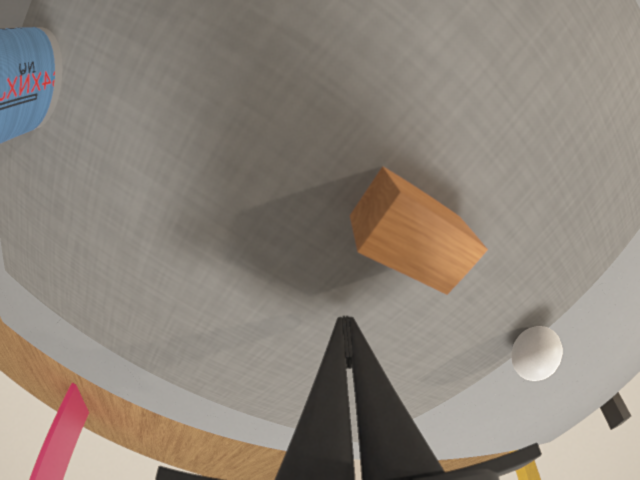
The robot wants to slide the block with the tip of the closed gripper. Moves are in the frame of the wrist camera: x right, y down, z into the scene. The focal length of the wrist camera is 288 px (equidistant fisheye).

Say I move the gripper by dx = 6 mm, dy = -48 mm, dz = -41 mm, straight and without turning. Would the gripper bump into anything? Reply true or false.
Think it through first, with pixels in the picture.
Path of the gripper's tip: (344, 322) to (374, 212)
Height above the table: 12 mm to 22 mm
After 41 mm, a finger hits the block at (382, 263).
Answer: true

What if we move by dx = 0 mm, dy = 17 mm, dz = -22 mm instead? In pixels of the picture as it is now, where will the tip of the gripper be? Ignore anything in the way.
(348, 374)

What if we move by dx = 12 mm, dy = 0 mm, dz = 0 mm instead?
(369, 321)
